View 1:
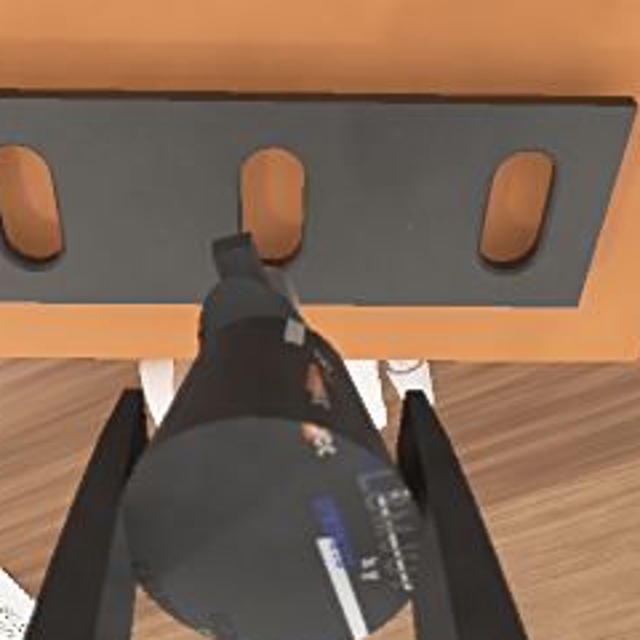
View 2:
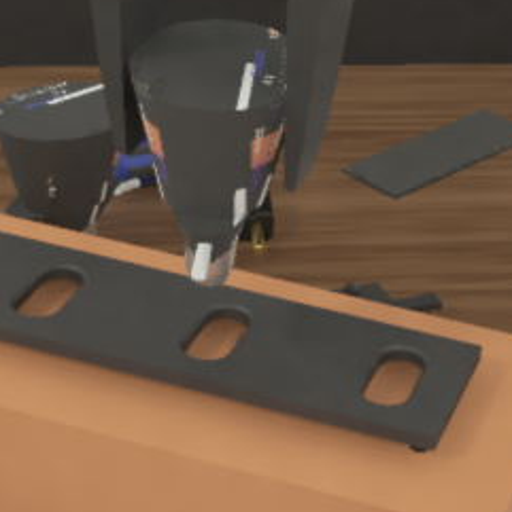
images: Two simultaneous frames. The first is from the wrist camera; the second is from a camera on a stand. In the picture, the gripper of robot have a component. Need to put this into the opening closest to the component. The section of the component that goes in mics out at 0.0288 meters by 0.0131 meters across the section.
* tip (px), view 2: [211, 264]
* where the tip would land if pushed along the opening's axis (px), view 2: [208, 343]
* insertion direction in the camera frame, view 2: [-0.08, 0.87, 0.48]
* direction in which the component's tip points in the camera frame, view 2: [-0.08, 0.87, 0.48]
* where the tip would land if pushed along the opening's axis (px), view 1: [272, 243]
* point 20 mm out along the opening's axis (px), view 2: [220, 271]
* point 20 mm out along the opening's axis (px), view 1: [272, 265]
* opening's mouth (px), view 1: [272, 213]
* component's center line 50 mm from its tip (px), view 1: [274, 495]
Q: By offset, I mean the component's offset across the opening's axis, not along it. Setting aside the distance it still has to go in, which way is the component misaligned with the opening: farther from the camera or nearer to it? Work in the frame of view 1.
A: Farther
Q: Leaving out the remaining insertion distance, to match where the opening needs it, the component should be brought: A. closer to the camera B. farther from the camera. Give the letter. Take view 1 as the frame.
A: A
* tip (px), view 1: [273, 313]
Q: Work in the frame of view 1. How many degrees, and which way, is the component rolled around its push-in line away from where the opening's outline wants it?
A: 16° counterclockwise.
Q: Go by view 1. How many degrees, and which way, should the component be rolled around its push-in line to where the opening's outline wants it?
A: 16° clockwise.
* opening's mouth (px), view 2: [217, 330]
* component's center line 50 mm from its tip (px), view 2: [217, 103]
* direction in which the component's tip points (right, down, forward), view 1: [-0.01, -0.71, 0.70]
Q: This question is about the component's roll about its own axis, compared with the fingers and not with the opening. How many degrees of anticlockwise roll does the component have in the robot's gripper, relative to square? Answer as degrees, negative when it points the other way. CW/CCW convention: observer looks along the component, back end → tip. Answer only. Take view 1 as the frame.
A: 16
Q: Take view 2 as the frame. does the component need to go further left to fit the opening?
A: no
